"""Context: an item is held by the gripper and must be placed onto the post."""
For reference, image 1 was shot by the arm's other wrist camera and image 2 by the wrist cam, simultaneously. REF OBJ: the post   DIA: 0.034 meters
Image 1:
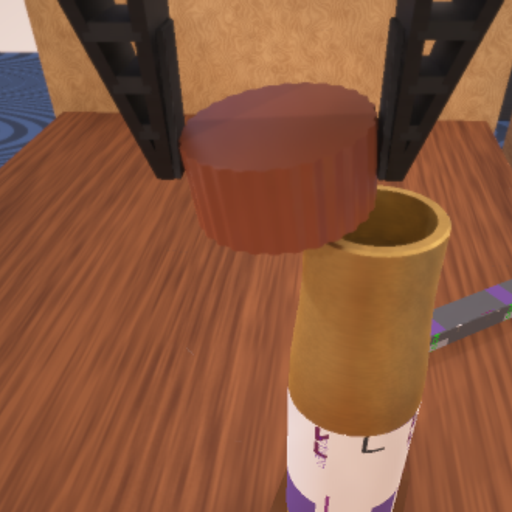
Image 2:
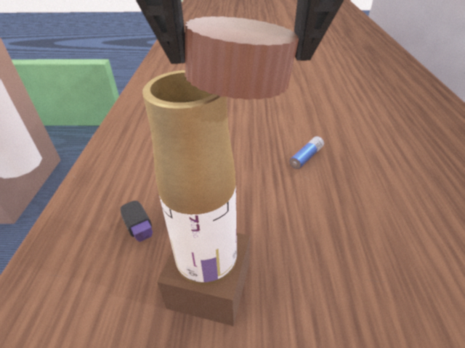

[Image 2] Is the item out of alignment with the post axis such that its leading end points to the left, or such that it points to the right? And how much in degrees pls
Left, 7°

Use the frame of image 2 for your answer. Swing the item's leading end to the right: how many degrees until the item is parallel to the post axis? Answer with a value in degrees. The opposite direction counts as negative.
7

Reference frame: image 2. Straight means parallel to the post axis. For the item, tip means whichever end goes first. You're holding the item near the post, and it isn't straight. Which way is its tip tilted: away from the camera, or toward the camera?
toward

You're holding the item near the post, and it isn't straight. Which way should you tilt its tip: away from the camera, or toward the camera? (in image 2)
away

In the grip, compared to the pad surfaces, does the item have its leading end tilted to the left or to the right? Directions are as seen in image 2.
Left
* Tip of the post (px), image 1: x=377, y=215
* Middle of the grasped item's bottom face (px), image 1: x=285, y=202
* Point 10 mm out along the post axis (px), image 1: x=382, y=173
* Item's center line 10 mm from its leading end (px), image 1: x=280, y=160
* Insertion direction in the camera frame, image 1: [0.01, 0.72, 0.69]
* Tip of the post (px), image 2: x=184, y=86
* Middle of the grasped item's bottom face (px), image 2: x=237, y=78
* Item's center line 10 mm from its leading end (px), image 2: x=240, y=52
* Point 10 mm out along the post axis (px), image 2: x=181, y=61
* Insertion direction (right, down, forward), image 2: [0.01, 0.76, 0.65]
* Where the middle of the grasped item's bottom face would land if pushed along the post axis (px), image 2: x=237, y=85
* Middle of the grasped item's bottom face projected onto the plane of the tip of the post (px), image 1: x=285, y=214

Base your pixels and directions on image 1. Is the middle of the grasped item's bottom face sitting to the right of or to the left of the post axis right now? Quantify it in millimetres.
Left, 21.3 mm
